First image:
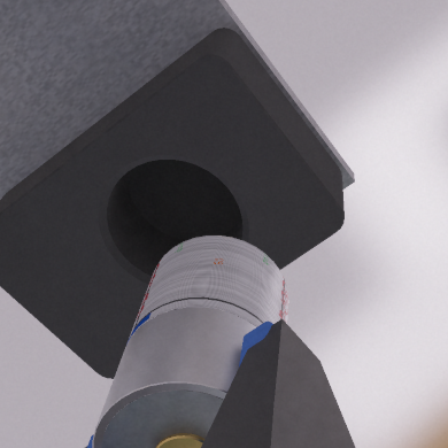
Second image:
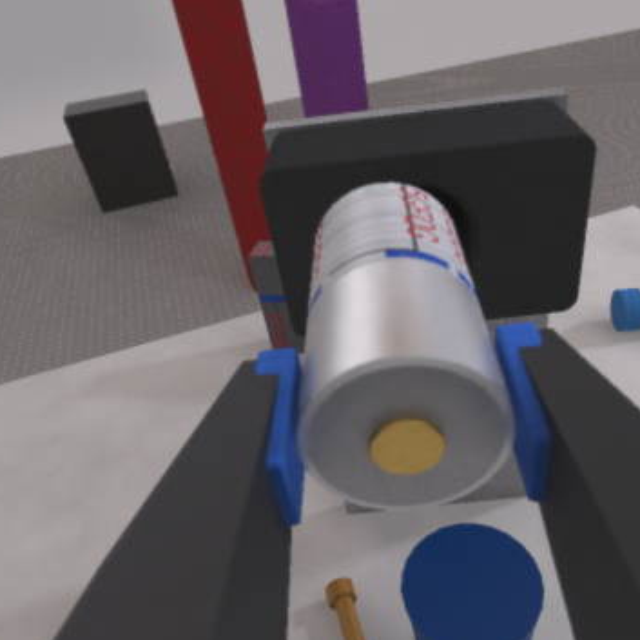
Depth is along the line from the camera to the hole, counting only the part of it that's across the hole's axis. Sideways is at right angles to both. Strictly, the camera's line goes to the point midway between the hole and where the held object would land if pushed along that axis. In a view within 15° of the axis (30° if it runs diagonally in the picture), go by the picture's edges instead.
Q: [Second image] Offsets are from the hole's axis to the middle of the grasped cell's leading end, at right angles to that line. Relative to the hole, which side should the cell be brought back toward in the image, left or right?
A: Right
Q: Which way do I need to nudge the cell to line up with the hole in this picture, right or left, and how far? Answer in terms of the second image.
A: Right, 6.5 mm
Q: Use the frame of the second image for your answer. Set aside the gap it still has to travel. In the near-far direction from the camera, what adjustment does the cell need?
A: Move it farther from the camera.
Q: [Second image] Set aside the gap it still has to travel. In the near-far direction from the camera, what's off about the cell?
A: It's too near the camera.
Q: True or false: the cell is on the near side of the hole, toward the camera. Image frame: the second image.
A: True
